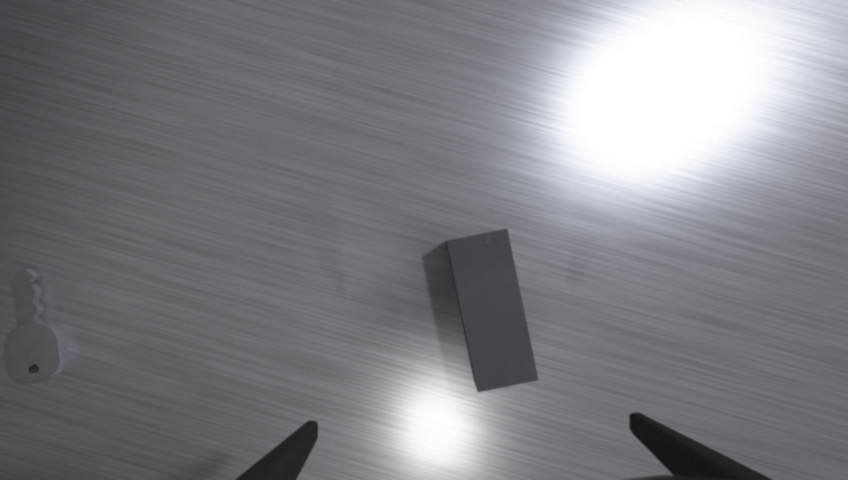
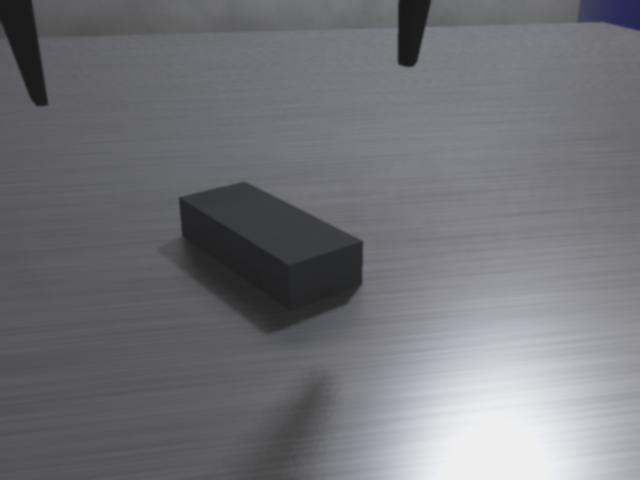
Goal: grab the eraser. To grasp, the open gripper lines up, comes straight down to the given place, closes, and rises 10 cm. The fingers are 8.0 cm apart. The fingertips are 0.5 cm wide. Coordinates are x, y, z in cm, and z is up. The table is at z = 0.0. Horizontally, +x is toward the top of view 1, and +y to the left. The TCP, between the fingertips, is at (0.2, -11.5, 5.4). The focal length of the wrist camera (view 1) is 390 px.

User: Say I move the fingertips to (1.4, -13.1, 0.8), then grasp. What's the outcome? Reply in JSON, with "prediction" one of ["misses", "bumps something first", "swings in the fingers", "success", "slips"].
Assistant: {"prediction": "success"}

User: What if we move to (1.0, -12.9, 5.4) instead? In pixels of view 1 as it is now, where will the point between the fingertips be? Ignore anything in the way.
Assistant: (529, 395)

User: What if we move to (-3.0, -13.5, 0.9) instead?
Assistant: (513, 456)

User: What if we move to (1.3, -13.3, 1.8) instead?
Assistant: (514, 347)

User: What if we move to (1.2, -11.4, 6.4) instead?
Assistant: (474, 400)
